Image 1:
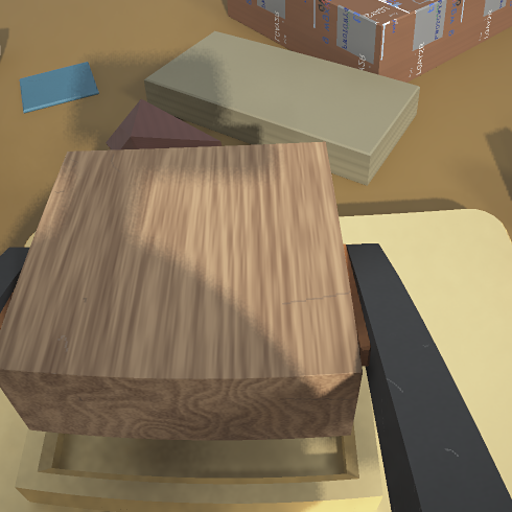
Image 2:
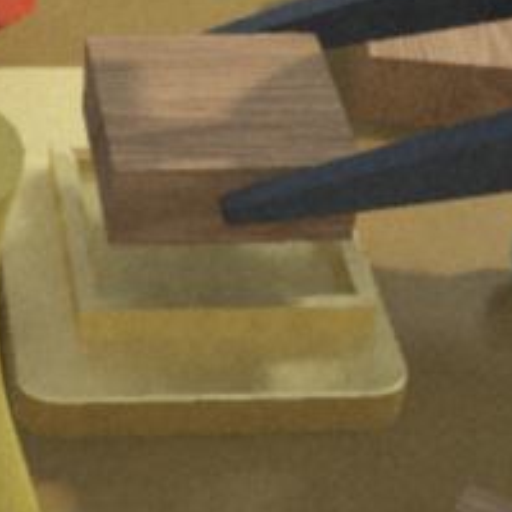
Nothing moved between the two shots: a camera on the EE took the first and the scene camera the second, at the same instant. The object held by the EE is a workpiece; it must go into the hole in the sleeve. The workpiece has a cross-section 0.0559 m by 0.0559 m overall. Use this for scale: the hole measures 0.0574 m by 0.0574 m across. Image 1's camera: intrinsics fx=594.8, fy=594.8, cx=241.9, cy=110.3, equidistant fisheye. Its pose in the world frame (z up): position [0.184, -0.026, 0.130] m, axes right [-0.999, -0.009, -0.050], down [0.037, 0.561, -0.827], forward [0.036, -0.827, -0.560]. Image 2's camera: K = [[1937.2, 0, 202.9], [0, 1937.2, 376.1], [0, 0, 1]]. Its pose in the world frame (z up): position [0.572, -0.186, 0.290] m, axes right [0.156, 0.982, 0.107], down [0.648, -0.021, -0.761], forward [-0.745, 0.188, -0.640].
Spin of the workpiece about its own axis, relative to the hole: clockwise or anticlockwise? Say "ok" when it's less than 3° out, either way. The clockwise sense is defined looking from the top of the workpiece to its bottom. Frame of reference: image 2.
ok

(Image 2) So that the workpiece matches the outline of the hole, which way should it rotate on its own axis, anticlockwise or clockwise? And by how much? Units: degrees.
0.0°

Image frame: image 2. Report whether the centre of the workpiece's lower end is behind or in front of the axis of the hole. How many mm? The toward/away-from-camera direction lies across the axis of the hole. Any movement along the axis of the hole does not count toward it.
0.1 mm in front

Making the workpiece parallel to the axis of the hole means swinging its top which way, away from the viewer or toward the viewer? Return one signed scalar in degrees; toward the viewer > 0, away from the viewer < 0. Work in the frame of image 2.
-0.7

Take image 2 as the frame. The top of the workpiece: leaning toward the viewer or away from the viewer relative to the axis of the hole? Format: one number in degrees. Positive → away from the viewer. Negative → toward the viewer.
-0.7

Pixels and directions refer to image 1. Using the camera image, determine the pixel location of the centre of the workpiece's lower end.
[194, 314]

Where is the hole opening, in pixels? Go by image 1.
[201, 351]

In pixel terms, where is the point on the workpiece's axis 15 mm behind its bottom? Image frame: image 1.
[185, 264]

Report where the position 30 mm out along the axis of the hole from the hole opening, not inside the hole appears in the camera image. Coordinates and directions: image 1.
[184, 261]

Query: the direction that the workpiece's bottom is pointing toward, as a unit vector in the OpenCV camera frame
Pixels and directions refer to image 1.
[0.06, 0.84, 0.54]

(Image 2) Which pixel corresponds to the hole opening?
[207, 218]

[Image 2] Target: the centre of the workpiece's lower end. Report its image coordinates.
[212, 172]

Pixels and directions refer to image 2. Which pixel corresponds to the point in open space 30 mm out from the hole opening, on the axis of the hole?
[221, 113]

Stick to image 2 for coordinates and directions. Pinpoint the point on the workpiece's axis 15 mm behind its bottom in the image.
[217, 119]

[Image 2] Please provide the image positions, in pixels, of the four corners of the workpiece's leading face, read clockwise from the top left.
[81, 109], [304, 106], [352, 241], [108, 247]

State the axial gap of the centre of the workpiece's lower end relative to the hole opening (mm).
13.3

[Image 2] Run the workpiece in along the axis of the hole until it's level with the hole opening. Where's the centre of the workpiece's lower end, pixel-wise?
[206, 218]

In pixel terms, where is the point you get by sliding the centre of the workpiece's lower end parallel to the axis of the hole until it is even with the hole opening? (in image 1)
[201, 350]
